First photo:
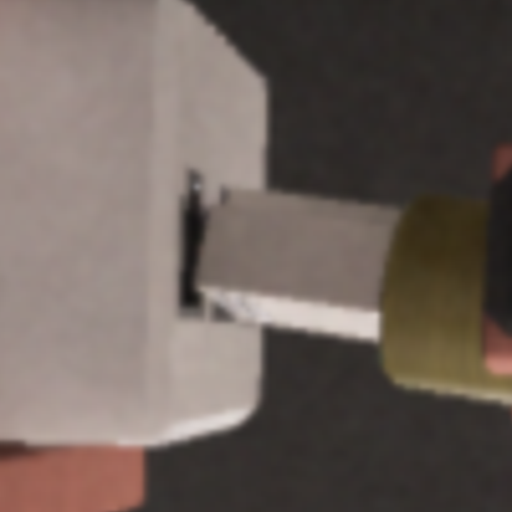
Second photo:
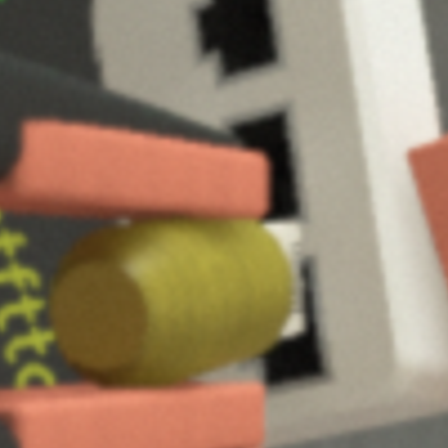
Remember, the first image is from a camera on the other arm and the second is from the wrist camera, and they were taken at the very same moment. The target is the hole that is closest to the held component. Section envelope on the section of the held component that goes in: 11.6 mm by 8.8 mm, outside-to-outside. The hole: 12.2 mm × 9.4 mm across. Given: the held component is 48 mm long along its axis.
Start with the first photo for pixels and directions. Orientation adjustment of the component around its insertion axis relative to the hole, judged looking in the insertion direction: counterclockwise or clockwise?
counterclockwise
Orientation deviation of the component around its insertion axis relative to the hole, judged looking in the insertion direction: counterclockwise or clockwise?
clockwise
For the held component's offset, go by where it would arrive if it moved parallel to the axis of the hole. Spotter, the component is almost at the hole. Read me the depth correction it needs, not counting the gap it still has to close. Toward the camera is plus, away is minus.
+5 mm
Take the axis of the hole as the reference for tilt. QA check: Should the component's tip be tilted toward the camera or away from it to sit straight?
The tip should be tilted 12.4° toward the camera.
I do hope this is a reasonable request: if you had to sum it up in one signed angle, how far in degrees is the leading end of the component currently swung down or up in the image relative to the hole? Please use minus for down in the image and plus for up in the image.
+6.7°
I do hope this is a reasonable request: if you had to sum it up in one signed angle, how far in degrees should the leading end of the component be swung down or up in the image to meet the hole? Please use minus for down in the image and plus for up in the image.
-6.7°
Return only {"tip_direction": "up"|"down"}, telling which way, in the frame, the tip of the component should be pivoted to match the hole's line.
{"tip_direction": "down"}
